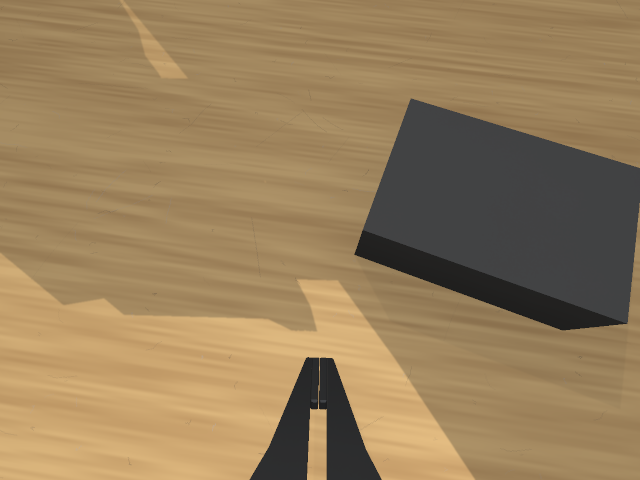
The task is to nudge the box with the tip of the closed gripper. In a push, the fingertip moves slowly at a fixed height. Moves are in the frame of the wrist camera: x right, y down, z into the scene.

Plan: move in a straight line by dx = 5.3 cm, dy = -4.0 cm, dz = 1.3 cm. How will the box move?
It slides along with almost no turn.

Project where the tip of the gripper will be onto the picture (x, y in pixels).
(459, 242)

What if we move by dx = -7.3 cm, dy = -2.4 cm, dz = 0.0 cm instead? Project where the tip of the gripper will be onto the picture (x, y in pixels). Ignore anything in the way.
(102, 288)

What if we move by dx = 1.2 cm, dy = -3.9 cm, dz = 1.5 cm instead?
(351, 245)
